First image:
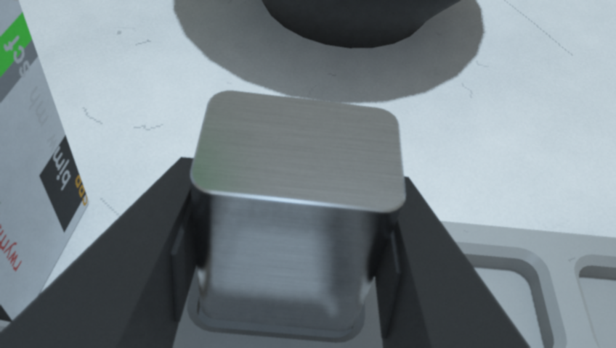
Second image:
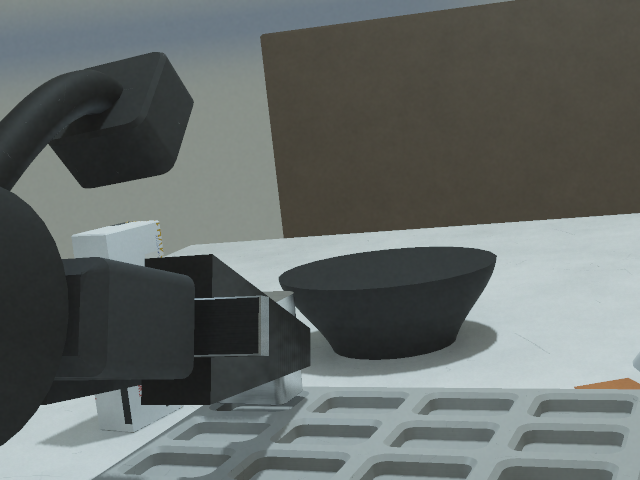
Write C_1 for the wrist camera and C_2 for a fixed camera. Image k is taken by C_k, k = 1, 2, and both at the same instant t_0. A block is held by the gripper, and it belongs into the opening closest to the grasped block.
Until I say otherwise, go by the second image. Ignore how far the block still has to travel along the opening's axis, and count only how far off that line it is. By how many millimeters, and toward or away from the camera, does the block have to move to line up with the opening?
1.2 mm away from the camera.
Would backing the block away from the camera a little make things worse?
No
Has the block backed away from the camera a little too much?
No
